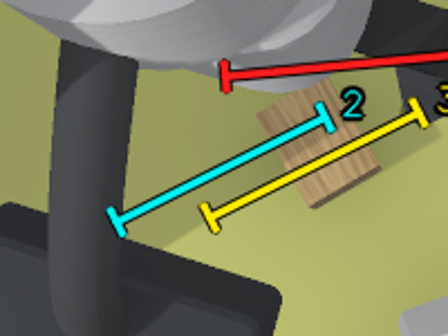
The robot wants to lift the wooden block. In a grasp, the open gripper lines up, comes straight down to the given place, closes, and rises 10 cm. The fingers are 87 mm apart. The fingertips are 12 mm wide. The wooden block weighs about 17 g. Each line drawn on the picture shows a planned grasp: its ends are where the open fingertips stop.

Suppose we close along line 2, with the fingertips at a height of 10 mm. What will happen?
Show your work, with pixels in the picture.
Open fingertips: (116, 222) and (325, 117)
Way in: a finger hits the wooden block at (333, 123).
Answer: A finger hits the wooden block on the way in.
